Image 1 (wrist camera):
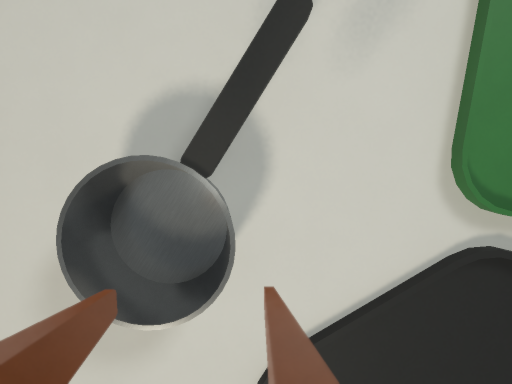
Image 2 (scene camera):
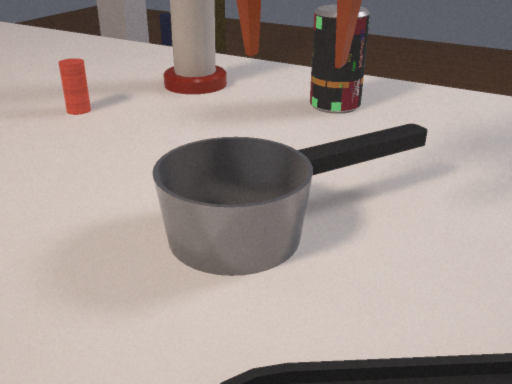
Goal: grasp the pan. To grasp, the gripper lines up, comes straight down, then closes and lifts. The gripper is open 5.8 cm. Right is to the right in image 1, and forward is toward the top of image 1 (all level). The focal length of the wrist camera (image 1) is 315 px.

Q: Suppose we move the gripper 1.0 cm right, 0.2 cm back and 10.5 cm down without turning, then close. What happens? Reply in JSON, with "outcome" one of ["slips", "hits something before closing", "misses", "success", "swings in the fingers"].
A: {"outcome": "success"}
